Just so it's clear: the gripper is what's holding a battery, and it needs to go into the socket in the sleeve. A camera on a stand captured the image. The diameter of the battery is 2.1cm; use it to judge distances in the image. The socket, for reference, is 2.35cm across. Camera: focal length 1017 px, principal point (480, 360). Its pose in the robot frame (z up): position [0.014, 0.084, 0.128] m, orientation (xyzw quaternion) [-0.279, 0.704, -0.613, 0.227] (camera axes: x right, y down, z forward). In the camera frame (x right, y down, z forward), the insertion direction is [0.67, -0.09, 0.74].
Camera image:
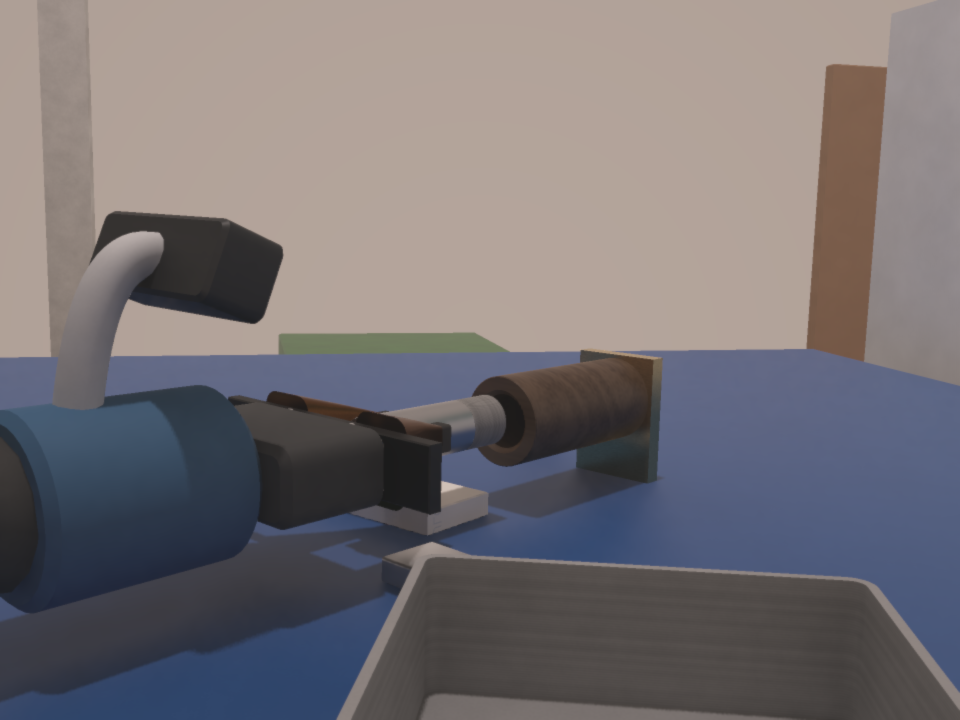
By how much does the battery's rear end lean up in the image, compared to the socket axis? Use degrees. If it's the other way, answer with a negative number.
0

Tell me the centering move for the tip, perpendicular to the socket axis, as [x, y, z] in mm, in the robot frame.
[0.8, 0.0, -2.4]

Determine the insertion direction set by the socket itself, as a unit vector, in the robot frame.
[0.00, -1.00, 0.00]

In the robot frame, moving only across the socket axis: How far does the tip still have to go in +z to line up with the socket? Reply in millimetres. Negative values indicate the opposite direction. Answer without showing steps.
-2

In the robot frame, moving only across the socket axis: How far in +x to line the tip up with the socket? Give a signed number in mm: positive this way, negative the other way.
1

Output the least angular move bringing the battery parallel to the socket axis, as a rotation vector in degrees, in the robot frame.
[0, 0, 0]

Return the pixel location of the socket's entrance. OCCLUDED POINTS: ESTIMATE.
(500, 421)

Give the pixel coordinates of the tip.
(487, 419)

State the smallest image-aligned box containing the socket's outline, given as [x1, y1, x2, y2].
[480, 394, 521, 448]

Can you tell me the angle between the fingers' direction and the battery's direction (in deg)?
0°

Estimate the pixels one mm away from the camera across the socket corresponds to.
1.7

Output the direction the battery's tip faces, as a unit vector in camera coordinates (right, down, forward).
[0.67, -0.09, 0.74]

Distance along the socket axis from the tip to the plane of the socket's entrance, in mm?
9 mm

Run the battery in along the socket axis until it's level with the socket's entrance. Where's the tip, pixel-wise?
(502, 416)

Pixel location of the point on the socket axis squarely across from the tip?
(486, 424)

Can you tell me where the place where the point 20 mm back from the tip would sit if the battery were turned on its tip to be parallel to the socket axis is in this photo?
(455, 426)

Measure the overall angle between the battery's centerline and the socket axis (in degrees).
0°
